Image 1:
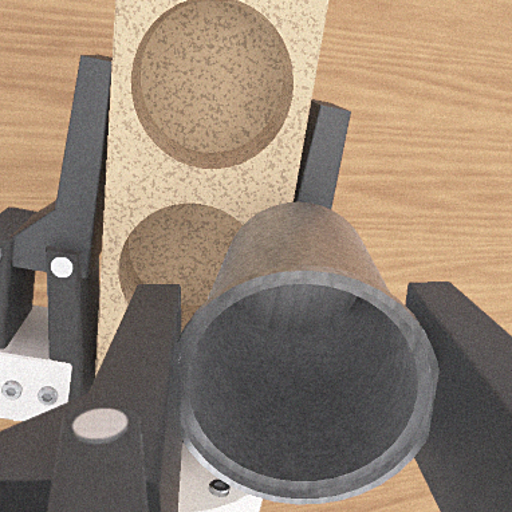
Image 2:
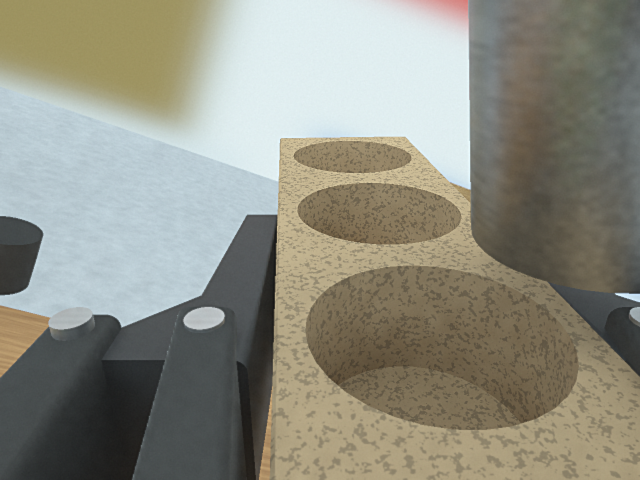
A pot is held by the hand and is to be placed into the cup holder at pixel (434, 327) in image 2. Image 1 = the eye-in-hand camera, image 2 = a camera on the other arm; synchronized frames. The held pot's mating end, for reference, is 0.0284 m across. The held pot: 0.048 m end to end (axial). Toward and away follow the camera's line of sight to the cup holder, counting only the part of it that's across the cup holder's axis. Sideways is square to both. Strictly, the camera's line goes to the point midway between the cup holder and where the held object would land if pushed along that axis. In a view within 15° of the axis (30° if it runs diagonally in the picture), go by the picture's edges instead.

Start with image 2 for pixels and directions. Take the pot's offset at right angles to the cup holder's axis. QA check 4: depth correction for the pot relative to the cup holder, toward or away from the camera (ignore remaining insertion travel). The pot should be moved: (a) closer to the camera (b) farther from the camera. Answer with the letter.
a
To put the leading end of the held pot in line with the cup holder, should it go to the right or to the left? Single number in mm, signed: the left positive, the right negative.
15
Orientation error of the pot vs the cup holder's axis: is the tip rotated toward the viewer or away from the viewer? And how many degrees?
Away, 4°
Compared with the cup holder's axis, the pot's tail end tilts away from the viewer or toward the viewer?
Toward
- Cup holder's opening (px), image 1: (190, 274)
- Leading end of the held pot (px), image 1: (295, 271)
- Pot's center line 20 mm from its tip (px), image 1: (297, 312)
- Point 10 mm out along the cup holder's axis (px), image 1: (189, 291)
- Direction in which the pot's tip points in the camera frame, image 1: [0.10, -0.42, 0.90]
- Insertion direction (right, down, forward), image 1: [-0.01, -0.41, 0.91]
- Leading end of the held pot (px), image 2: (588, 230)
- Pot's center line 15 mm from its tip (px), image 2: (608, 111)
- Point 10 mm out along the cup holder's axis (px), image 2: (444, 253)
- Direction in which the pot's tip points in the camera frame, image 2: [0.11, 0.88, 0.45]
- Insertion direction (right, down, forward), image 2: [0.00, 0.90, 0.43]
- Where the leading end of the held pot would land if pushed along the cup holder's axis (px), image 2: (571, 293)
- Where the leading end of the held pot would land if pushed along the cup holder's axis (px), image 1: (290, 257)
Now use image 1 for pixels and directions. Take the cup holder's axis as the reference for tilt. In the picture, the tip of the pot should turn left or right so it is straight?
left
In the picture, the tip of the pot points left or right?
right
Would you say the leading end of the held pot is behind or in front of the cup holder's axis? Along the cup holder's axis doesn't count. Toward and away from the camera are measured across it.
In front
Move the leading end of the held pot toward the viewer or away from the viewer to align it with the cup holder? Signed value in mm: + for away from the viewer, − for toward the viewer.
1
